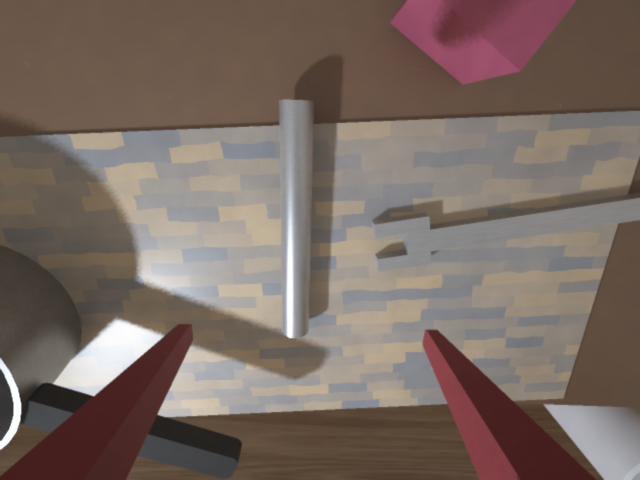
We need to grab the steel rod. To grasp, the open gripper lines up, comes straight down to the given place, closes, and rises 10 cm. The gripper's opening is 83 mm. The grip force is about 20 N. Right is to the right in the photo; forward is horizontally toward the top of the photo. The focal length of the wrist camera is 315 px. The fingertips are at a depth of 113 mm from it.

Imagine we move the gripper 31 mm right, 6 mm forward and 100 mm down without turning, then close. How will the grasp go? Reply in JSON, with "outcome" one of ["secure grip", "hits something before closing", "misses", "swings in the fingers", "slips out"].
{"outcome": "hits something before closing"}

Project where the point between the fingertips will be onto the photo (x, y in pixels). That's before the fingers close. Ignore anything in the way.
(358, 228)
